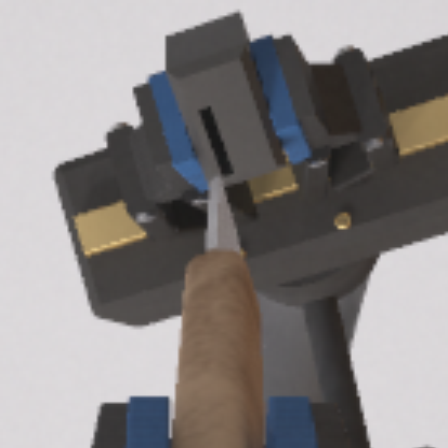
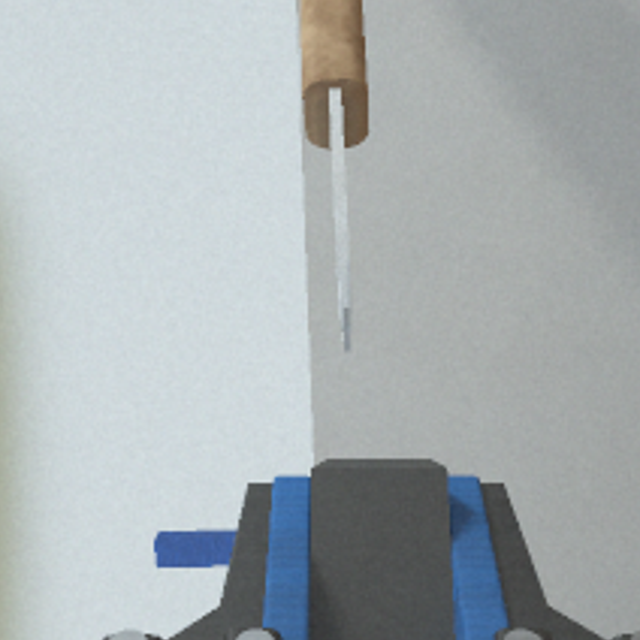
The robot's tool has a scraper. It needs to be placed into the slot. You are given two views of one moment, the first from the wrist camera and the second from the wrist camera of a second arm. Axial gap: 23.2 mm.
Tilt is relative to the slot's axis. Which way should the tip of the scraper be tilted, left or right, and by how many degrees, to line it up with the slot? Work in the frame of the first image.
Left, 3 degrees

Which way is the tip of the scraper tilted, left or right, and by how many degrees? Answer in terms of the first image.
Right, 3 degrees

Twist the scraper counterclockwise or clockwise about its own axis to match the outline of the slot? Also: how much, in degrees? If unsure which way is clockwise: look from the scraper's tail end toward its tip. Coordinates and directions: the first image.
3 degrees counterclockwise

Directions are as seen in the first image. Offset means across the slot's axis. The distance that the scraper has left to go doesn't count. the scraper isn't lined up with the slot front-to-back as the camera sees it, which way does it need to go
forward, toward the camera

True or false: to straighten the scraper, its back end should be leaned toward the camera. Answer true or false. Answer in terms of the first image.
false
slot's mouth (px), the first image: [216, 142]
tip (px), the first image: [225, 203]
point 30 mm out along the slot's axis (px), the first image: [221, 197]
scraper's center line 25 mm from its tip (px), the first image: [224, 251]
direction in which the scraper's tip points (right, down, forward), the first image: [0.04, -0.47, 0.88]
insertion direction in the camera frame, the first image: [-0.01, -0.51, 0.86]
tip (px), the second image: [346, 330]
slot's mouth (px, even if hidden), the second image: [349, 482]
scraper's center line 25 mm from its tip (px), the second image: [340, 201]
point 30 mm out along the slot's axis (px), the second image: [347, 306]
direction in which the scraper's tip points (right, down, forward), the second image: [0.03, 0.88, -0.47]
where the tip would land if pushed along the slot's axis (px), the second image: [347, 471]
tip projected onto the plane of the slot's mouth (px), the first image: [221, 160]

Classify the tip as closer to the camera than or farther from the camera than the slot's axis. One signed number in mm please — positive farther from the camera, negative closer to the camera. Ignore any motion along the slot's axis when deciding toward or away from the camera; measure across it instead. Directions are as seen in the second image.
-5

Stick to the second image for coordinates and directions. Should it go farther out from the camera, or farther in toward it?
Farther out from the camera, 5 mm.

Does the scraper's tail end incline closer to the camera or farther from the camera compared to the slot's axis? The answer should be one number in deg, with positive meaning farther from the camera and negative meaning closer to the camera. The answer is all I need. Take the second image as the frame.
+4
